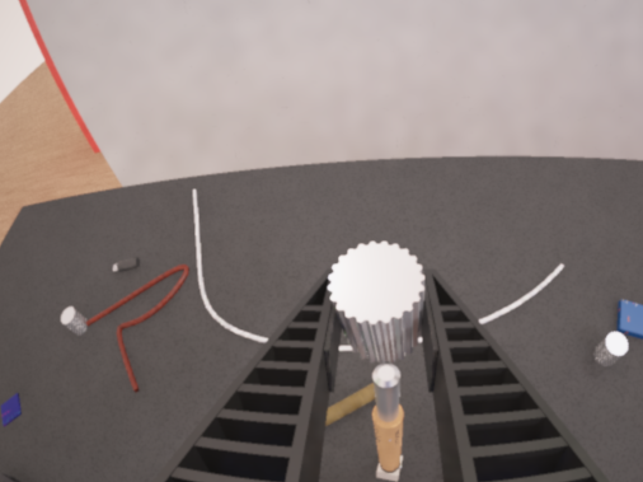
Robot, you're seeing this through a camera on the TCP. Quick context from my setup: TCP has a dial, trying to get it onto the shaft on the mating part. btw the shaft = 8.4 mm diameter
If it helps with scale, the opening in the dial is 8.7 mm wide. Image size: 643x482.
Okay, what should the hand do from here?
Swing the dial's tail end 3 degrees to the right and 7 degrees further from the camera, pivoting on its leading end. Move the dial 1.5 mm further from the camera. Then slide it straight on.
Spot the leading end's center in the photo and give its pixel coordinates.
(383, 328)
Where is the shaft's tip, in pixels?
(386, 373)
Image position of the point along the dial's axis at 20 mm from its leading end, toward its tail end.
(376, 285)
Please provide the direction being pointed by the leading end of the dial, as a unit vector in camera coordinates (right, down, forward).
[0.07, 0.59, 0.81]
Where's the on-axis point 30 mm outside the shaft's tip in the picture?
(384, 320)
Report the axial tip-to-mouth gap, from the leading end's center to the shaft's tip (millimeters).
28.8 mm
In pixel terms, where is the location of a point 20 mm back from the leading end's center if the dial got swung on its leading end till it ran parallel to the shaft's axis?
(381, 275)
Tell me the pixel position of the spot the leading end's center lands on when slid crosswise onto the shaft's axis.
(384, 322)
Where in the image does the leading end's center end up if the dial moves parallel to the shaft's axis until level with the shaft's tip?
(385, 377)
